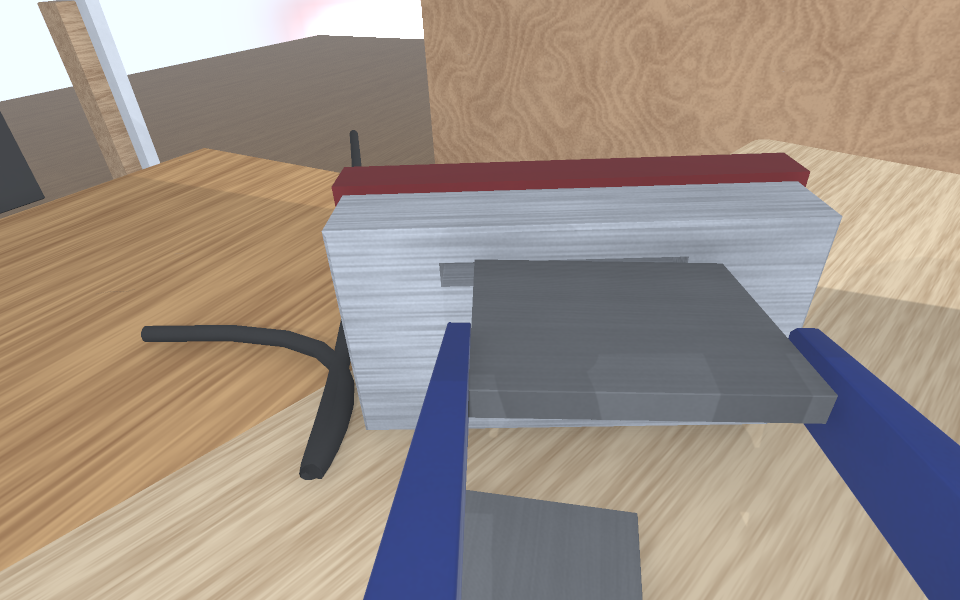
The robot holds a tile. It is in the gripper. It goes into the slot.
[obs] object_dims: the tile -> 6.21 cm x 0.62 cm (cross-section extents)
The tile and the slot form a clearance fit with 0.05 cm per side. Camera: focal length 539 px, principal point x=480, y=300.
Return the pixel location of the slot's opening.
x=562, y=272

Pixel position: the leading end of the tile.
x=596, y=272

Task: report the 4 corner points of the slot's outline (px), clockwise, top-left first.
x=439, y=263, x=689, y=256, x=684, y=280, x=441, y=286

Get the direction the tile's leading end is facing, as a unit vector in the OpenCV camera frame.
[0.01, -0.49, 0.87]

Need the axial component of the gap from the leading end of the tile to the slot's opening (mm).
1.4 mm

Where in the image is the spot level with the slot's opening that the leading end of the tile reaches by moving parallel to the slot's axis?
x=595, y=269

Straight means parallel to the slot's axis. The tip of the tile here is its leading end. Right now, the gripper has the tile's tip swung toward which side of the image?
Left

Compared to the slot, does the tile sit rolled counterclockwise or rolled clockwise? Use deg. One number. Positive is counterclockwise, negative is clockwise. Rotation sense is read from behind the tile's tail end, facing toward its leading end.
-2.9

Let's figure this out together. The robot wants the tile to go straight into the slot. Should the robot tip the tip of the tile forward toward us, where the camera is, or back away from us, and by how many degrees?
Forward toward us, 3.7 degrees.
